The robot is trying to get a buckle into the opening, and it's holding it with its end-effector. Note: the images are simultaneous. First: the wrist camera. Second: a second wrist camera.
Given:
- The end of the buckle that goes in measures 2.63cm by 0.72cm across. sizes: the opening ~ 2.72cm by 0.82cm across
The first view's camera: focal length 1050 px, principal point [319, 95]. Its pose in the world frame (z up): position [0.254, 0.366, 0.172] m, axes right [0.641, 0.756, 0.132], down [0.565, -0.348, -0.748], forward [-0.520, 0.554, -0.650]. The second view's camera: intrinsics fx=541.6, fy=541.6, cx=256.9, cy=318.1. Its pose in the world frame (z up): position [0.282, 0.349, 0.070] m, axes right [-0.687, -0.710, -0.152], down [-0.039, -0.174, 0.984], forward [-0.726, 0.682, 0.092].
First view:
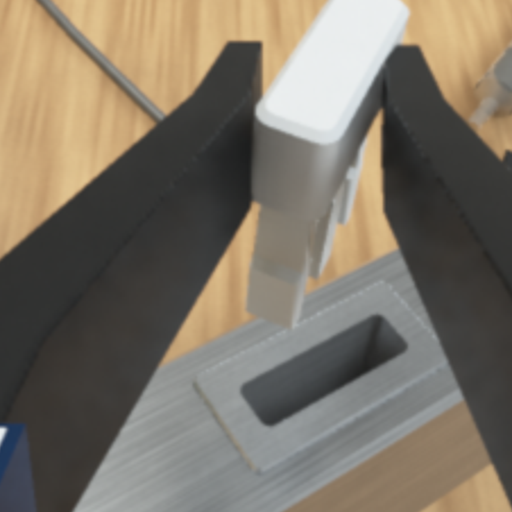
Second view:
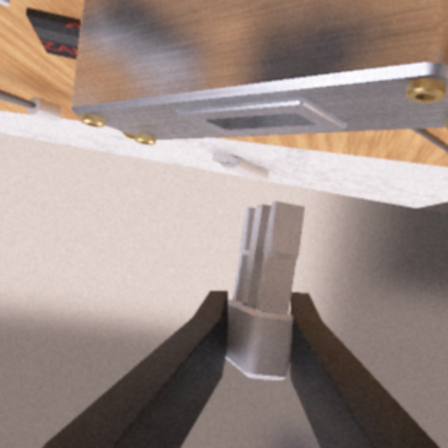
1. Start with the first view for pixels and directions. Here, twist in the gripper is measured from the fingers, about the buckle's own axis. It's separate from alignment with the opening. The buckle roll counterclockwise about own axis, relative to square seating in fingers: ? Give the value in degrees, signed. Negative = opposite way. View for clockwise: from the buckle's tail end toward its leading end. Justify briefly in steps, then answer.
Across its leading end, its midline runs from [277, 251] to [323, 269]
Square in the fingers, that would run from [275, 257] to [325, 263]
So it's rolled about 19° clockwise
Answer: -19
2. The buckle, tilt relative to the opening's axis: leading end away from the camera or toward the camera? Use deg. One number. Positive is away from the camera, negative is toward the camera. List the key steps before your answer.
Leading end at [300, 260]
30 mm back along its center line: [328, 105]
If it were straight, that would be at [328, 105]
The difference has a component of 0.0 px toward the camera
At about 5.25 px/mm, that's 0.0 / 5.25 = 0.0 mm
Its tail end leans asin(0.0 / 30) = 0° that way
Answer: 0
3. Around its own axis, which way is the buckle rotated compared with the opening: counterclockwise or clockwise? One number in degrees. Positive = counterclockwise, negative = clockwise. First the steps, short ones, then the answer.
Across its leading end, its midline runs from [277, 251] to [323, 269]
Matched to the opening, that would run from [286, 243] to [314, 277]
So it's rolled about 33° counterclockwise
Answer: 33
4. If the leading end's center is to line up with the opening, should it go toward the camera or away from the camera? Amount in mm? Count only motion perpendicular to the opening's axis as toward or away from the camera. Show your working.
The first view: leading end at [300, 260], opening at [326, 367]
The second view: leading end at [273, 207], opening at [257, 122]
Let g be the gap along the axis, d the offset away from the first view's camera, and s the offset to the right in the first view
s ≈ -7.0 mm
In the first view it looks 13.6 mm out along the axis: 0.58 g + 0.82 d + 0.03 s = 13.6
In the second view it looks 18.2 mm out along the axis: 0.97 g + 0.25 d - 0.01 s = 18.2
Solving: g = 17.5 mm, d = 4.4 mm
Answer: 4.4 mm toward
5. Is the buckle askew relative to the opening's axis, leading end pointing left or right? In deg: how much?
0°
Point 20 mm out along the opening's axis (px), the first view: [346, 283]
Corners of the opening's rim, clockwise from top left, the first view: [235, 387], [379, 311], [411, 348], [266, 430]
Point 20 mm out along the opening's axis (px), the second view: [244, 210]
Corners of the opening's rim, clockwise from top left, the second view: [202, 119], [295, 112], [317, 124], [226, 130]
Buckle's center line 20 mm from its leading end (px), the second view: [260, 289]
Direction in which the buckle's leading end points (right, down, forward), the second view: [0.15, -0.98, -0.09]
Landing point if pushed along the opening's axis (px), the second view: [285, 132]
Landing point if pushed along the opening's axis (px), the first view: [286, 333]
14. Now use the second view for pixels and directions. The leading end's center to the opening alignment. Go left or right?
Left
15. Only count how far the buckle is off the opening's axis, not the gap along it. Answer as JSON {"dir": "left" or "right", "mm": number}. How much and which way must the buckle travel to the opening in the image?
{"dir": "left", "mm": 6.6}
